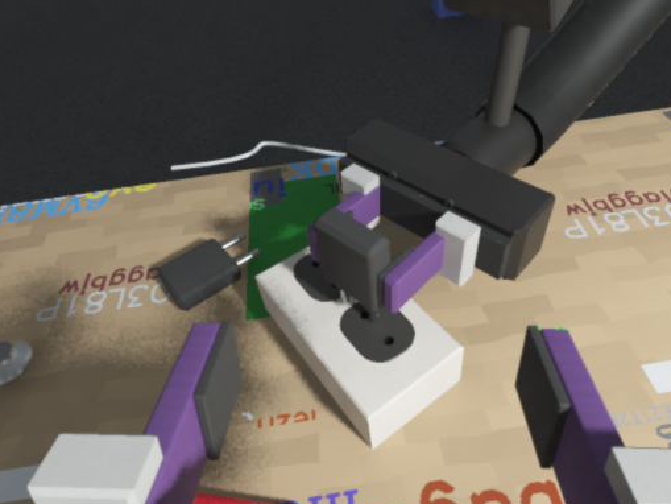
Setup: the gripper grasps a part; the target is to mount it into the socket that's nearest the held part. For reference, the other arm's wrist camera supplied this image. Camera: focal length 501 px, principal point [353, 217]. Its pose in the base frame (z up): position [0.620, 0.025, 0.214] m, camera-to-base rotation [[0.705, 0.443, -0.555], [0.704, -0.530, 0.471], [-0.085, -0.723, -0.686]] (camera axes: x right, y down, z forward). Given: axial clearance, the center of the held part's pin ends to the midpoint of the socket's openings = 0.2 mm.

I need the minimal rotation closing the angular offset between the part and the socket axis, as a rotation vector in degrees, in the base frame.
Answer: [0, 0, 0]
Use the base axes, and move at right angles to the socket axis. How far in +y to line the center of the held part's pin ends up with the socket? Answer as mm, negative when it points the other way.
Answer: -2
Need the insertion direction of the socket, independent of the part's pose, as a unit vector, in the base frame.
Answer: [0.00, 0.00, -1.00]
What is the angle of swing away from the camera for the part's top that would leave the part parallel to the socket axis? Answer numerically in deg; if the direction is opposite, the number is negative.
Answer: 0
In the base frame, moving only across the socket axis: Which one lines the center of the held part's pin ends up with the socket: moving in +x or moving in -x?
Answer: +x
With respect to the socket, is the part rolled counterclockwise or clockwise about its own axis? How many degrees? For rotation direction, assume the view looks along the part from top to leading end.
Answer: Counterclockwise, 12°
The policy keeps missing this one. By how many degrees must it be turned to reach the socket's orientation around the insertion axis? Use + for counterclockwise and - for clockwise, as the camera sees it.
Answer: -12°
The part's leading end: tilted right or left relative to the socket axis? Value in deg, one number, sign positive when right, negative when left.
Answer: 0
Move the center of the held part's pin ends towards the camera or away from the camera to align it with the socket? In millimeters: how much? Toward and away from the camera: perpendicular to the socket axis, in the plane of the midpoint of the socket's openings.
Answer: Towards, 12 mm
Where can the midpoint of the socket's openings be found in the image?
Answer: [376, 327]
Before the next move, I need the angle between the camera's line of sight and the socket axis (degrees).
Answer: 34°
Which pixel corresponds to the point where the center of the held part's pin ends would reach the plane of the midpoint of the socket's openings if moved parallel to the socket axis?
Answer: [359, 309]
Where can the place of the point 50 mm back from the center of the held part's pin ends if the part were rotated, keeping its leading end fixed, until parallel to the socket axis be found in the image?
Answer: [350, 240]
